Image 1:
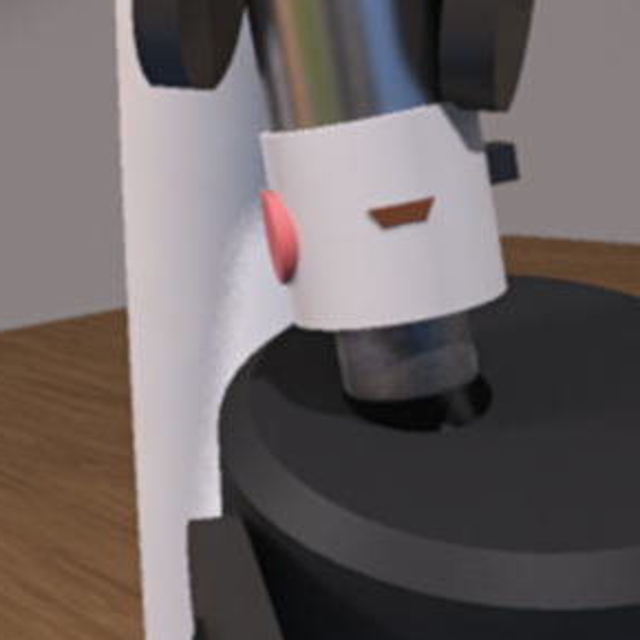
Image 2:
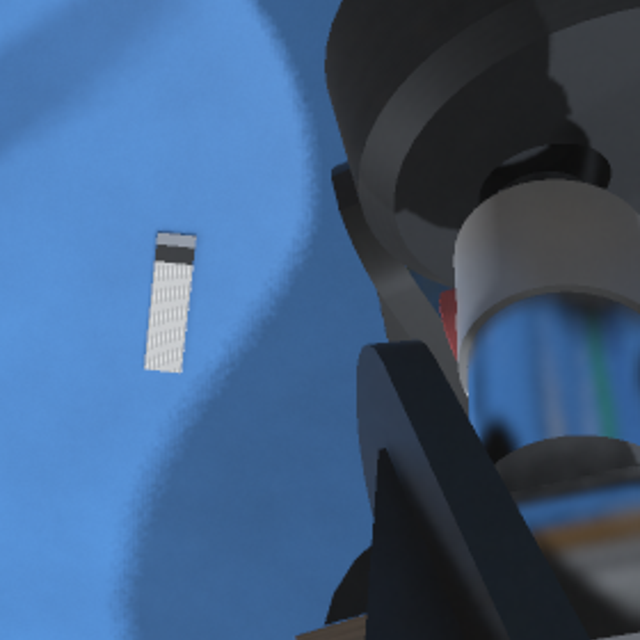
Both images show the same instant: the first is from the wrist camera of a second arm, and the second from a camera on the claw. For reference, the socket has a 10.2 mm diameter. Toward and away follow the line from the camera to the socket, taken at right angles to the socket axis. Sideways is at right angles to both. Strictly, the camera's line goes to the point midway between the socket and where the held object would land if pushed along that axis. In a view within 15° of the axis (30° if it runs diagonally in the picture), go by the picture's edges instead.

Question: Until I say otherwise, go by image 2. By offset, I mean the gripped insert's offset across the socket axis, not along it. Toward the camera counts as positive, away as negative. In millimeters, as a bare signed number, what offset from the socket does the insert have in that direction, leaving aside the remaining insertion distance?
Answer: -1.4
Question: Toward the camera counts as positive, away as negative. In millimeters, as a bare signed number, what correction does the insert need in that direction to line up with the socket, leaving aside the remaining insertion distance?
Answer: 1.4
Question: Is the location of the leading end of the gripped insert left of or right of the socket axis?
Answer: Left
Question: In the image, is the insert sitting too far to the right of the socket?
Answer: No
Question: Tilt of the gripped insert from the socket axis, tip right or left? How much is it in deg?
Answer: Right, 7.5°
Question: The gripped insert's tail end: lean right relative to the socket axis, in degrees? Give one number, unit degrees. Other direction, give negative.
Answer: -7.5
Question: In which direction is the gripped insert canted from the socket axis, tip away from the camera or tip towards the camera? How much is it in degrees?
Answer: Away, 20.5°
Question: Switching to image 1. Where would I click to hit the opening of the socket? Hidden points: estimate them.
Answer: (416, 392)
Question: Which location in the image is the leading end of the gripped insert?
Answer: (411, 383)
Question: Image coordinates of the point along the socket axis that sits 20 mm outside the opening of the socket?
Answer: (426, 132)
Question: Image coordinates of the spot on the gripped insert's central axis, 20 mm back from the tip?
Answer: (362, 100)
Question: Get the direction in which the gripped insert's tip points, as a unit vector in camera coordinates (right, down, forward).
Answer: [0.21, 0.97, 0.15]
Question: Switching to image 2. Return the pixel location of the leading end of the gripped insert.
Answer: (547, 216)
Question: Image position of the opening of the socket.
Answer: (544, 187)
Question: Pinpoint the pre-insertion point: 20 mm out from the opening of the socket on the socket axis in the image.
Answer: (630, 397)
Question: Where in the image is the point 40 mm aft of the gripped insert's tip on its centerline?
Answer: (595, 595)
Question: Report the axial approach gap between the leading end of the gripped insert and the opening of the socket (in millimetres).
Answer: 1.7 mm
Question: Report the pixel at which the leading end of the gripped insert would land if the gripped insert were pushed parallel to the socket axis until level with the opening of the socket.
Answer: (540, 200)
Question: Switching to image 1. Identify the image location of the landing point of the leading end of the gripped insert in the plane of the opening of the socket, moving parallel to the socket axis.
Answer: (410, 403)
